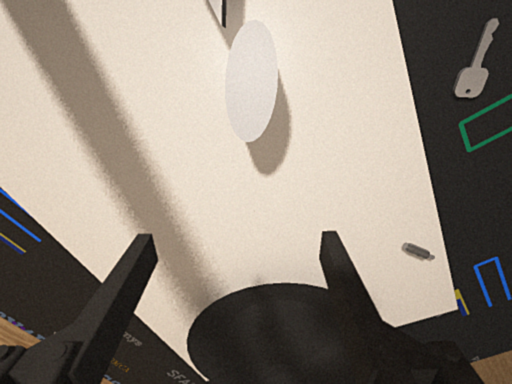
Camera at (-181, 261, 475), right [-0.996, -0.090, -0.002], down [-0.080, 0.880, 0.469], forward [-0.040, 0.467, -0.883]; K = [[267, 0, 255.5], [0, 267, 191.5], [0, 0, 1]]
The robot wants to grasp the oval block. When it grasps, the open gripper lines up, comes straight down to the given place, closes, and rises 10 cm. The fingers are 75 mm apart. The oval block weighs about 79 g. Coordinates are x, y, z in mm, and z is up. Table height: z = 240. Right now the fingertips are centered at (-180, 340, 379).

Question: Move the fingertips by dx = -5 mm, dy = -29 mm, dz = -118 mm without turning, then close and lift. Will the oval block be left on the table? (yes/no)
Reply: no

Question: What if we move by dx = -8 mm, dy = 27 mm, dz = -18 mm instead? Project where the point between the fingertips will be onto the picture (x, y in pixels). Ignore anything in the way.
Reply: (250, 264)

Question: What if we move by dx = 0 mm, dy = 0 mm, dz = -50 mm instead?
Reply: (242, 194)
